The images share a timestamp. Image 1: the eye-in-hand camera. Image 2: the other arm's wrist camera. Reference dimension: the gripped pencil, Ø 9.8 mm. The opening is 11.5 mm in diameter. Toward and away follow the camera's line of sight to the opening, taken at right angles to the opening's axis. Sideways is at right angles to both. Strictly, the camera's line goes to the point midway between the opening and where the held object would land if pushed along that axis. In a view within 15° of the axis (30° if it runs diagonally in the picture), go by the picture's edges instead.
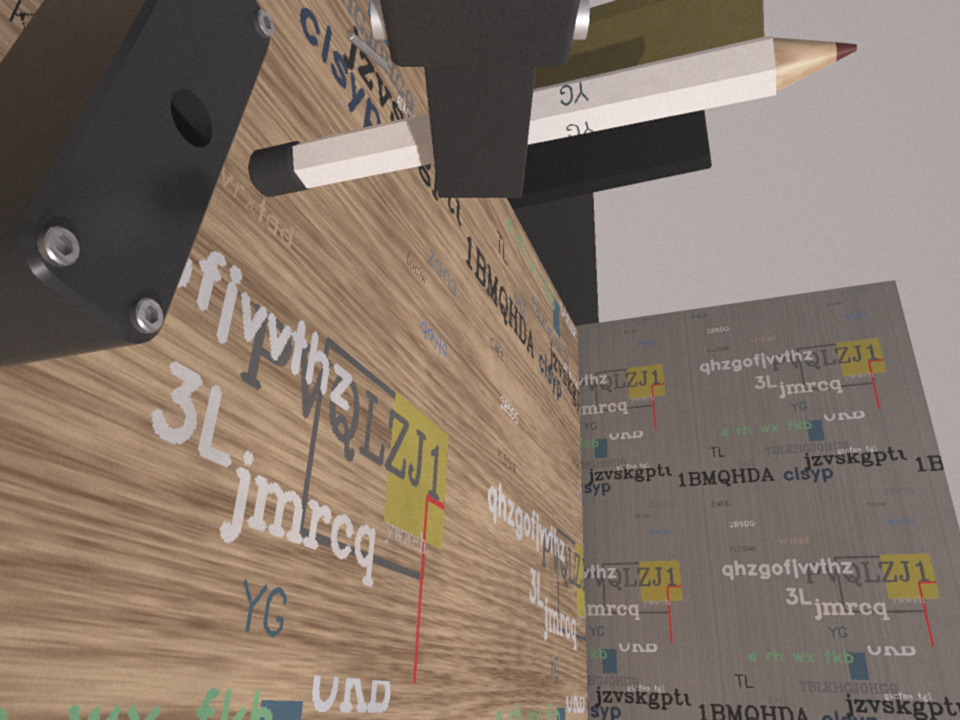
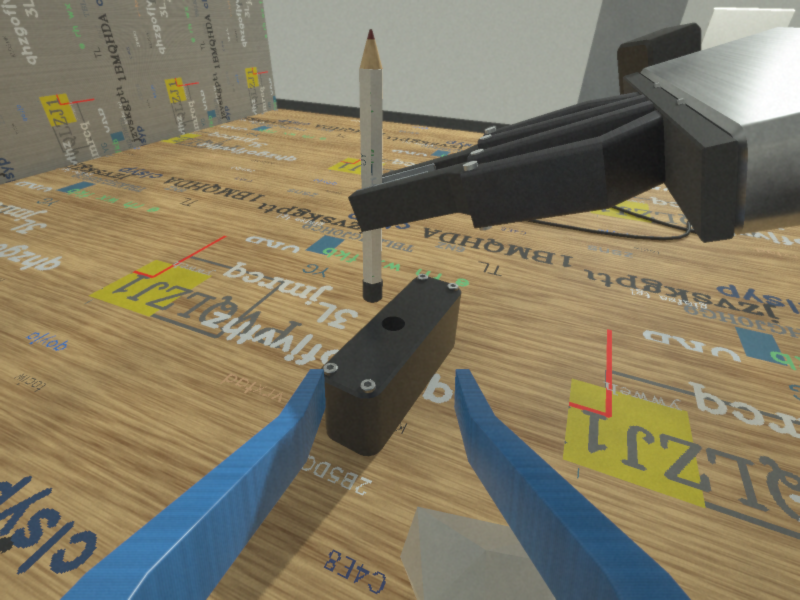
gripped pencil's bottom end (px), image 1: (260, 174)
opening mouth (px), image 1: (192, 118)
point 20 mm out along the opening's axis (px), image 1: (275, 93)
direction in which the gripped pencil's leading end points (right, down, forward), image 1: [-0.94, 0.09, 0.34]
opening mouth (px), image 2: (393, 323)
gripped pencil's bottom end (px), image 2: (372, 298)
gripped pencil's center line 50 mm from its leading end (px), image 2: (372, 200)
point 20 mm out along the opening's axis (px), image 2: (393, 289)
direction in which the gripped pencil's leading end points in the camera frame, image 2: [-0.03, 0.84, 0.54]
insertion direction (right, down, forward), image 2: [-0.02, 0.82, 0.57]
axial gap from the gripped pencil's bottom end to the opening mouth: 0.75 cm
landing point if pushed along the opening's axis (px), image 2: (372, 310)
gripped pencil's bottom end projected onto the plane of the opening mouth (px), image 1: (231, 181)
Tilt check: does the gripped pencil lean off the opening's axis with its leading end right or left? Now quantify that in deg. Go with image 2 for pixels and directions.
0°
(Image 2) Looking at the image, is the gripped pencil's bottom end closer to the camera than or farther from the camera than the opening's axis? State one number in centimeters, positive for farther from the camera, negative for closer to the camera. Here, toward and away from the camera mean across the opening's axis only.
1.05
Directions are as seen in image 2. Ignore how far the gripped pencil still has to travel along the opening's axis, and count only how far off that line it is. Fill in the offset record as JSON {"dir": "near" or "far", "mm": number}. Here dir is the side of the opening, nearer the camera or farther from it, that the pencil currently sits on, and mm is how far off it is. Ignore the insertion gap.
{"dir": "far", "mm": 10.5}
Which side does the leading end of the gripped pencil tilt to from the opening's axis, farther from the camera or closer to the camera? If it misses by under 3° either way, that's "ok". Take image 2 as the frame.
ok
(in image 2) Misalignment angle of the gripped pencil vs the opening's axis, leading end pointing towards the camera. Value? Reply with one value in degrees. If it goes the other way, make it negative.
2
